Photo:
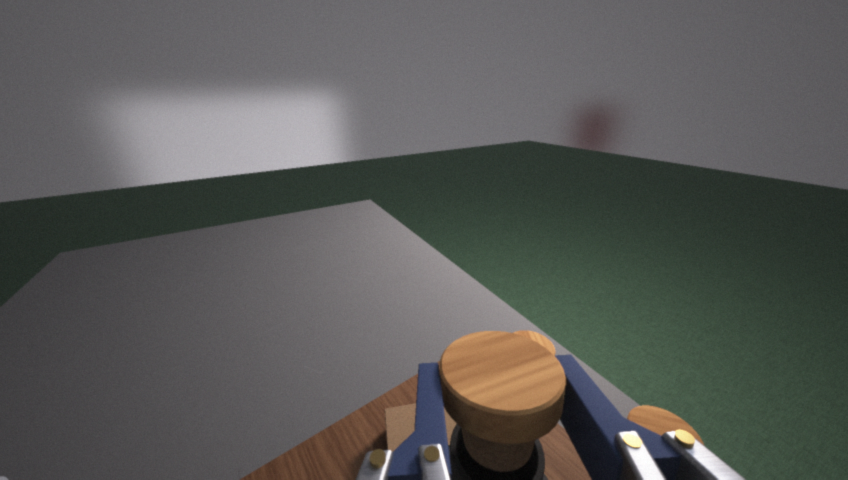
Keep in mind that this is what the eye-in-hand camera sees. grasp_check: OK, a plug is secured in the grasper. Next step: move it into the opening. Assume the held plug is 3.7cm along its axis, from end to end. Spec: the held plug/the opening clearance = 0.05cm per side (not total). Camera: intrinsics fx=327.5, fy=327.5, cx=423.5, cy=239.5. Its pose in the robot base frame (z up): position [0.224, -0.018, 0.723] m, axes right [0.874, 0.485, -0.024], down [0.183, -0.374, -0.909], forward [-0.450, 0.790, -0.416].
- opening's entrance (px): (496, 447)
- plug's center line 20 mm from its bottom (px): (498, 400)
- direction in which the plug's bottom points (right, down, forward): [0.04, 0.95, 0.30]
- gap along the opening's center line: 6 mm
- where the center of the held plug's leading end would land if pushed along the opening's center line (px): (496, 447)
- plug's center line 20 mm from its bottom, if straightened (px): (500, 405)
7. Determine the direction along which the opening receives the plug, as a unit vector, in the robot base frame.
[0.00, 0.00, -1.00]
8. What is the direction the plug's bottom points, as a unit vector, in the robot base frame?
[0.07, -0.10, -0.99]
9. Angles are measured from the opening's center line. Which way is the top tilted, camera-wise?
Away from the camera.
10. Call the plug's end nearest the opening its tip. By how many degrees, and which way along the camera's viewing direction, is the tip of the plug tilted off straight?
6° toward the camera
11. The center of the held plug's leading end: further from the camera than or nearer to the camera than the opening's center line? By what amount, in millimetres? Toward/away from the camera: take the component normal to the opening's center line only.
0 mm
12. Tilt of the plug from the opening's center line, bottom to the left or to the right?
right
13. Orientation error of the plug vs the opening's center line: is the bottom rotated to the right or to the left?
right
